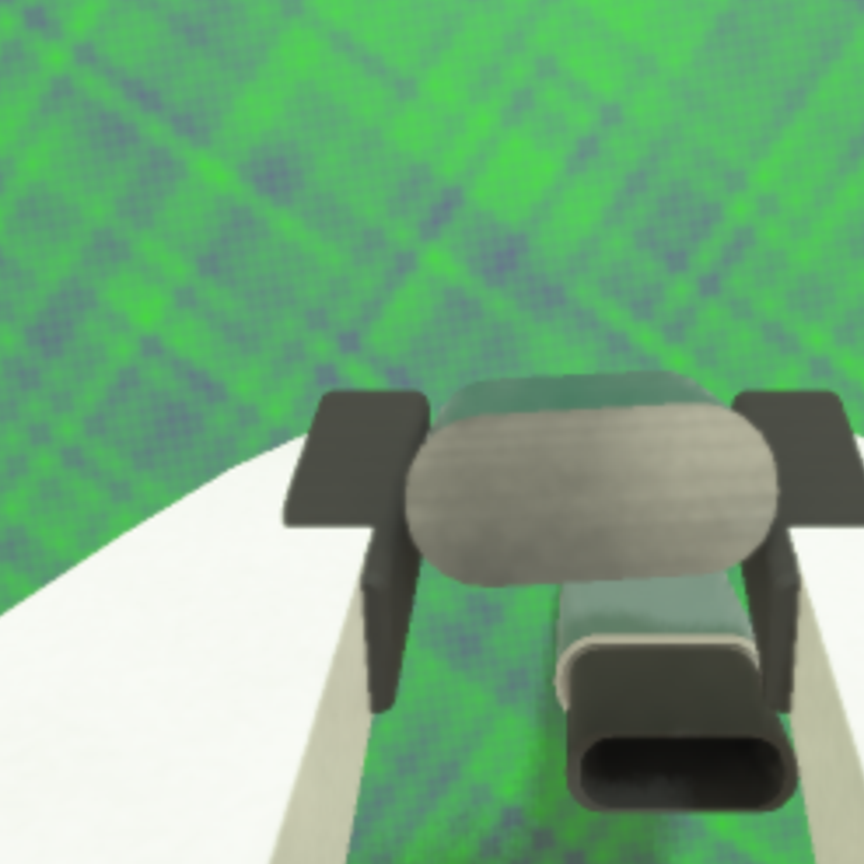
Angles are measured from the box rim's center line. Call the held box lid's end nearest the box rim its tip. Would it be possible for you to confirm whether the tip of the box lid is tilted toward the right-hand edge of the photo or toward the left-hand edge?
It is tilted toward the left-hand edge.

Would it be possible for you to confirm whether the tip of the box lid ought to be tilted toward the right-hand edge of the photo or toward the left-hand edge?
It ought to be tilted toward the right-hand edge.

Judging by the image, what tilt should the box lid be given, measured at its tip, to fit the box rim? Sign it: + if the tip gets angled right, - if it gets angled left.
2°

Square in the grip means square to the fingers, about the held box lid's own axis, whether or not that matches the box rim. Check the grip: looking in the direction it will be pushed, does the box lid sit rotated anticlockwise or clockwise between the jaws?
It sits rotated anticlockwise between the jaws.

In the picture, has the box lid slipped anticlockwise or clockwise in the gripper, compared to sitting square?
anticlockwise

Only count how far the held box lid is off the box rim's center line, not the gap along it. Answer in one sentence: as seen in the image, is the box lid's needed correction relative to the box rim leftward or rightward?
Its needed correction is rightward.

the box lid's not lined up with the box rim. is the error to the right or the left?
to the left

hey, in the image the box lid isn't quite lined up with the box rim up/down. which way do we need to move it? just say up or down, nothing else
down

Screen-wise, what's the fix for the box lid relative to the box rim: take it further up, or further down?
Take it further down on the screen.

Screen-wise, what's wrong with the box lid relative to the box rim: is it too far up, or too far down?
It's too far up on the screen.

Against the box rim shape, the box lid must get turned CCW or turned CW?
CW
